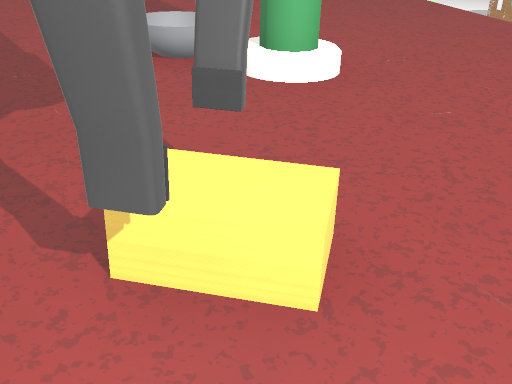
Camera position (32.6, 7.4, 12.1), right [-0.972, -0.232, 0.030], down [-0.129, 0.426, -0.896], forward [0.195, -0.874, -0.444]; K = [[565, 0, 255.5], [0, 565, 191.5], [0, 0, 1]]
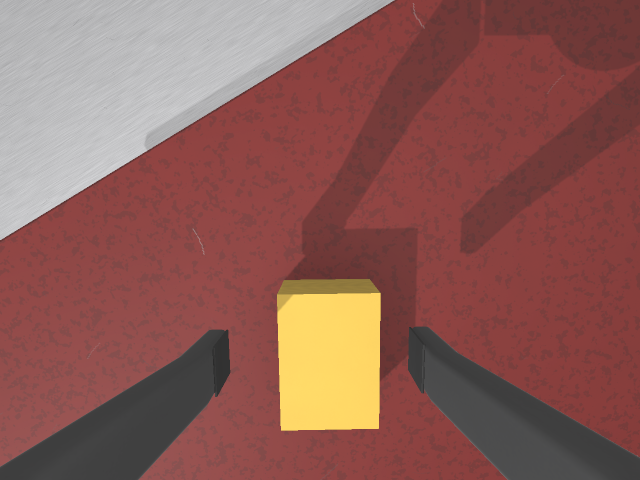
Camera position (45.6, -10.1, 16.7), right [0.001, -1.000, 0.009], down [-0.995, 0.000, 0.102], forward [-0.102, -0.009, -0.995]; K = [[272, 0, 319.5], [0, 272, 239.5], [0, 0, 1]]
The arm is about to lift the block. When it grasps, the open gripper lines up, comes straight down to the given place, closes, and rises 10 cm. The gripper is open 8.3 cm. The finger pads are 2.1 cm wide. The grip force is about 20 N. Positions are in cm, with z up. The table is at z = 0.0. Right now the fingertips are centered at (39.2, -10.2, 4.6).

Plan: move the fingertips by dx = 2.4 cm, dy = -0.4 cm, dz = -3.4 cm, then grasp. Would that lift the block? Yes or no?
Yes
